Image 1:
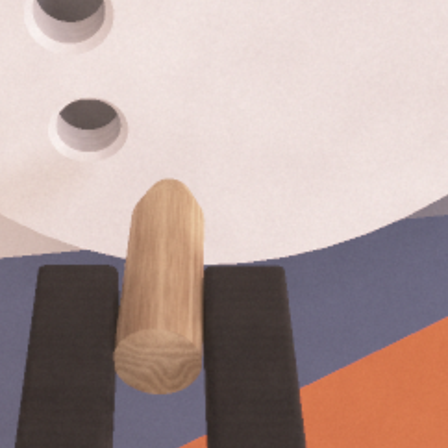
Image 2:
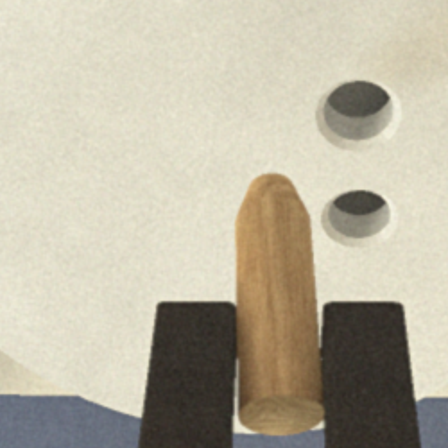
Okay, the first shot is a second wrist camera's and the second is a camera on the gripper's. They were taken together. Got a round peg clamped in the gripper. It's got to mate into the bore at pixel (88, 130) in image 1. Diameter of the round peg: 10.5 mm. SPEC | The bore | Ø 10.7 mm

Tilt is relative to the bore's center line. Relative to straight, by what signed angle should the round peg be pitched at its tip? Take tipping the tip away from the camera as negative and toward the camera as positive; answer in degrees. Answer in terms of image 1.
+9°
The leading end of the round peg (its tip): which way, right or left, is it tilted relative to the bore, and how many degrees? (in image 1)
Right, 6°
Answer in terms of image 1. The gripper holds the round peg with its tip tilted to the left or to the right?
The tip is tilted to the right.
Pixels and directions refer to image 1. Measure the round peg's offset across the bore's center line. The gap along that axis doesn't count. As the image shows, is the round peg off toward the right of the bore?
Yes
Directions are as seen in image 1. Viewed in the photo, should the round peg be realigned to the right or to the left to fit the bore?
Left
